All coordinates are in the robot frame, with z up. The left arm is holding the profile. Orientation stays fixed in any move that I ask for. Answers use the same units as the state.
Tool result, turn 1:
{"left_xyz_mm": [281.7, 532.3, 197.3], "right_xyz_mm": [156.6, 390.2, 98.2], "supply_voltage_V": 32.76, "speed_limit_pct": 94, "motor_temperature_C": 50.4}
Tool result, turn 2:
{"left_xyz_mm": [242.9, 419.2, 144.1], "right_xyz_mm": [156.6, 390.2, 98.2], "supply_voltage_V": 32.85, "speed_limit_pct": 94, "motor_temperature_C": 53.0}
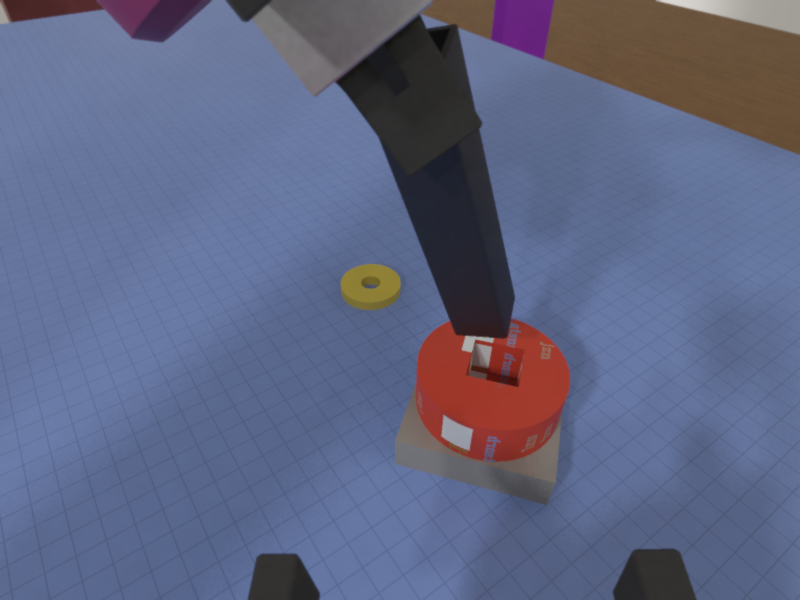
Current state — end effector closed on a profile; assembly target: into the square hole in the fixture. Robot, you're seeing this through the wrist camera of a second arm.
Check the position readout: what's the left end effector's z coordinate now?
144.1 mm
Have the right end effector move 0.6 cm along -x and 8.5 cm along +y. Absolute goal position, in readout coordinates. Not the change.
[150.6, 475.2, 98.2]
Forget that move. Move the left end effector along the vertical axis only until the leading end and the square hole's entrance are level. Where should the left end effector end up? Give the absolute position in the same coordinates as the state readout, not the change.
[242.9, 419.2, 119.9]
